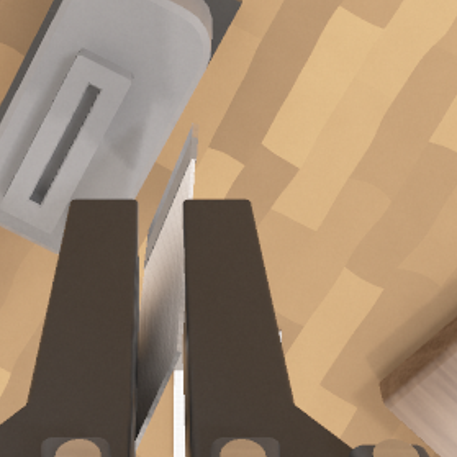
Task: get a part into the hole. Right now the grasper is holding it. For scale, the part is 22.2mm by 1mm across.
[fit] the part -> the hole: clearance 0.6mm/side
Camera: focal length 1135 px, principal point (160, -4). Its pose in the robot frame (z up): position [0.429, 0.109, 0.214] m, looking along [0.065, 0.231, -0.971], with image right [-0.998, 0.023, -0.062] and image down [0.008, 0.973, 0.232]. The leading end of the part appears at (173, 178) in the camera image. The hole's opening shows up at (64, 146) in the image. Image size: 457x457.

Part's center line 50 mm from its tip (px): (149, 415)
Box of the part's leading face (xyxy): [148, 122, 199, 232]
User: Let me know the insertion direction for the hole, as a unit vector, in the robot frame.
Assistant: [0.00, 0.00, -1.00]
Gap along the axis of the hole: 8 mm
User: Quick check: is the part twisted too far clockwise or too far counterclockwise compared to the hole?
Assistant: counterclockwise
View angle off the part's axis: 34.7°
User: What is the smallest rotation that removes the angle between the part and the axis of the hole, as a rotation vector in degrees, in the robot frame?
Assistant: [12, -1, 0]
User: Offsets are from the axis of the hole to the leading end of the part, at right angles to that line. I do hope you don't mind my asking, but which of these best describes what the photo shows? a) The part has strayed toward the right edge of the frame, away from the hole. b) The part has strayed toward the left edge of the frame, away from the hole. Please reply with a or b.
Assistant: a
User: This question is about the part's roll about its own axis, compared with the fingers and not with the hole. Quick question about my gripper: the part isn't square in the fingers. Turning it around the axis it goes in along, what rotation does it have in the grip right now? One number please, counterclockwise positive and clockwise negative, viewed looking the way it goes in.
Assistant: -18.7°
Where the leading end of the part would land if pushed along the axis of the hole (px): (175, 160)
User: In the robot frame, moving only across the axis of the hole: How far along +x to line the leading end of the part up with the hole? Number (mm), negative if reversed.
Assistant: +19
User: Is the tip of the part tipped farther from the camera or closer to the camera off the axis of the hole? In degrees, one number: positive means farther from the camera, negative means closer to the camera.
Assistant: -11.8
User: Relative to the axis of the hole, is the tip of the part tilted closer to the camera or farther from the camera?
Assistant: Closer
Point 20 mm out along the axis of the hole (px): (45, 193)
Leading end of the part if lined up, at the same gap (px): (57, 164)
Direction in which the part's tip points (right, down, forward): [0.07, -0.43, 0.90]
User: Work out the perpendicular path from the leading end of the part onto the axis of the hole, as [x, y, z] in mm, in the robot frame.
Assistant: [18.7, -2.5, 0.0]
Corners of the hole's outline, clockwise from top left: (89, 84), (100, 90), (40, 205), (28, 199)
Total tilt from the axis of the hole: 12.0°
